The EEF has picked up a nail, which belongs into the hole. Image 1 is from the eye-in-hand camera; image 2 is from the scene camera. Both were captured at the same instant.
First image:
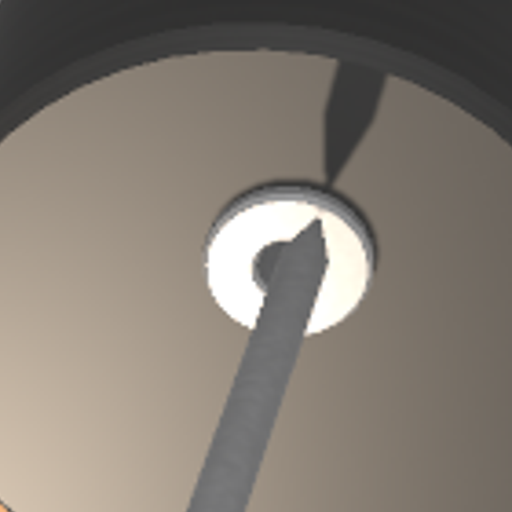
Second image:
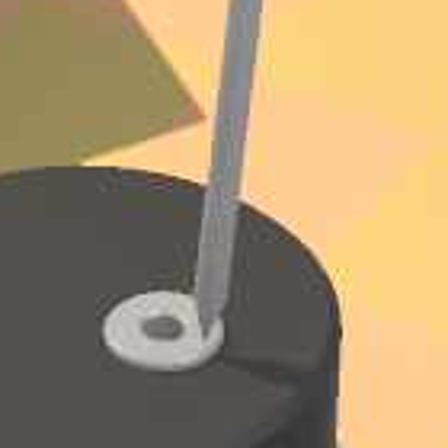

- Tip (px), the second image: [205, 339]
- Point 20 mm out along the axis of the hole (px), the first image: [263, 449]
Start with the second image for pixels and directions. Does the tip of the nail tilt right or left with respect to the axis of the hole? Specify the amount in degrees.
Left, 4.1 deg
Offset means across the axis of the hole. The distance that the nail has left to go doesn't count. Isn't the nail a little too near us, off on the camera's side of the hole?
Yes
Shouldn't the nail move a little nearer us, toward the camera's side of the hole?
No
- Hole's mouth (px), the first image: [287, 270]
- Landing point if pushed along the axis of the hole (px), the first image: [318, 216]
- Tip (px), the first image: [317, 220]
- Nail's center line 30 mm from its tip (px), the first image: [227, 477]
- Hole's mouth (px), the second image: [164, 325]
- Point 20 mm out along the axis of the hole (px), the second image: [169, 168]
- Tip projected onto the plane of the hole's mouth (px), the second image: [204, 343]
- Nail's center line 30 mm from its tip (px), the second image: [235, 84]
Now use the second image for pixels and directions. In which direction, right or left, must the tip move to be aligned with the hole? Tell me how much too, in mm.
Left, 4.2 mm
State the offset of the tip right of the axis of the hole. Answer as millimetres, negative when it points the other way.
+4.2
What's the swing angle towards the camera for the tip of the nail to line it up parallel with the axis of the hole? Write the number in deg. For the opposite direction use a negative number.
-6.1
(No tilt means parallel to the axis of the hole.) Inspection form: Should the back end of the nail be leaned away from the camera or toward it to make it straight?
The back end should be leaned 6.1° toward the camera.
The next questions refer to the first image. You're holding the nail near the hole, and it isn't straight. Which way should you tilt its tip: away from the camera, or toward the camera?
toward
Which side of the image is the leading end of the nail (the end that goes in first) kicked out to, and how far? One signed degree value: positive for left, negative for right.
-6.9°
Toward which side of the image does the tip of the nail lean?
Right
